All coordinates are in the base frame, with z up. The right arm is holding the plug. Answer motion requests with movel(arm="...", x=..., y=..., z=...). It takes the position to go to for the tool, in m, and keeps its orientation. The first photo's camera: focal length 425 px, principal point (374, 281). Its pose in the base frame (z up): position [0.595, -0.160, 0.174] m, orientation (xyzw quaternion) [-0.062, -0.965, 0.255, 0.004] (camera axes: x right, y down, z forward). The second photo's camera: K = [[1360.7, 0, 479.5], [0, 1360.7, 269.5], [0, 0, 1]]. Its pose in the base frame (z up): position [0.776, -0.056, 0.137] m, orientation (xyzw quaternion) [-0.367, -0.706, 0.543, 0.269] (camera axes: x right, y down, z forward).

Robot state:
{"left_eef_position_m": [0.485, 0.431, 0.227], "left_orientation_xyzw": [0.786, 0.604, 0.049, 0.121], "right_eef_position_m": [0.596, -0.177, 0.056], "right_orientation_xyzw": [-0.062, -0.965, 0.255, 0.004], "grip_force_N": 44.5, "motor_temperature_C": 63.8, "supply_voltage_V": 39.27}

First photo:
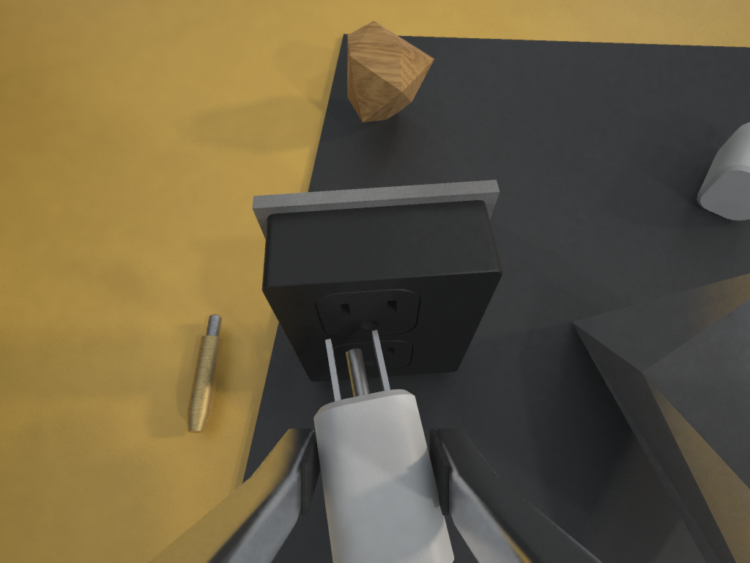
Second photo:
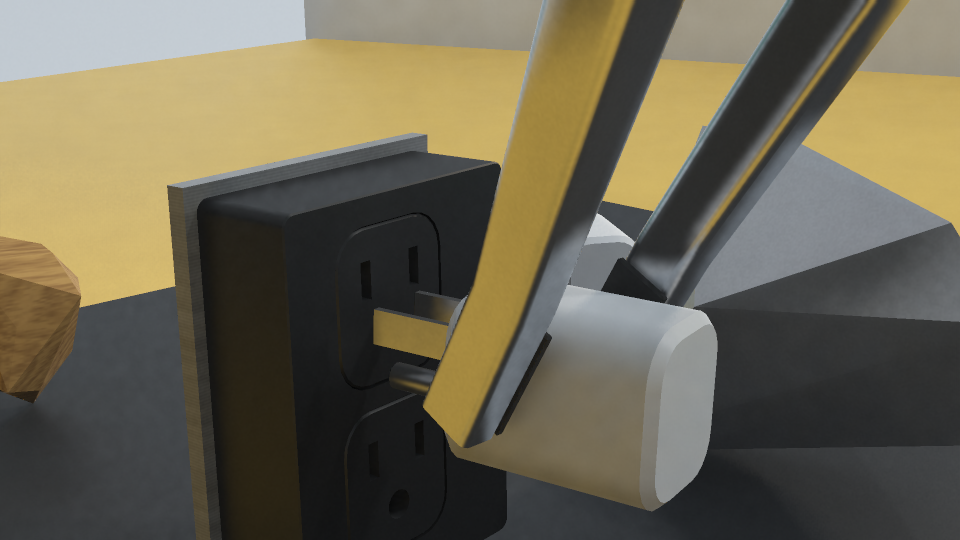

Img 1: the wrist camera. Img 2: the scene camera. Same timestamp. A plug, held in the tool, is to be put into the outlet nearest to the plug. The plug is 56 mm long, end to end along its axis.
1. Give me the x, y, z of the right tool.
[0.596, -0.177, 0.056]
